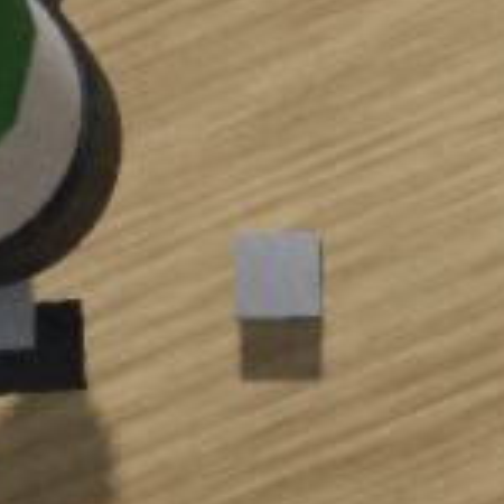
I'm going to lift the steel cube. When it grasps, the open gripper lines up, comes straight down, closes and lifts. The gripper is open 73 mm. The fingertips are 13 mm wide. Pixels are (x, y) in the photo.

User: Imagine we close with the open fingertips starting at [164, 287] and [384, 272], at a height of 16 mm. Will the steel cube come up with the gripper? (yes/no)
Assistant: yes
